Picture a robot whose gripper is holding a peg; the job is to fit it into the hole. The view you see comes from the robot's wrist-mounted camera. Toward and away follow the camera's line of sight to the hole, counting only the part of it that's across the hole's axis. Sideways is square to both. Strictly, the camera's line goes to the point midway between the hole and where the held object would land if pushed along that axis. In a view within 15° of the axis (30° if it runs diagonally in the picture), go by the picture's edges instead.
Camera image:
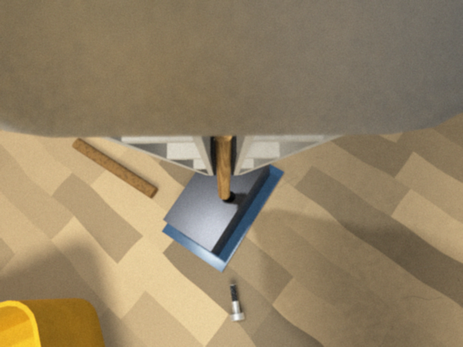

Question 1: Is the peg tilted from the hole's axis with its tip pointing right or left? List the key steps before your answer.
Tip at (223, 194)
50 mm back along its center line: (223, 162)
If it were straight, that would be at (209, 167)
The difference has a component of 14.7 px right
At about 2.01 px/mm, that's 14.7 / 2.01 = 7.3 mm
Its rear end leans asin(7.3 / 50) = 8° that way, so its tip points left
=> Left
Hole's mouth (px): (229, 196)
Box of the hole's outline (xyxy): [223, 191, 235, 202]
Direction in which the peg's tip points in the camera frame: [-0.02, 0.39, 0.92]
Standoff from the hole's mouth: 7.1 mm
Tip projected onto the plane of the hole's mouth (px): (225, 196)
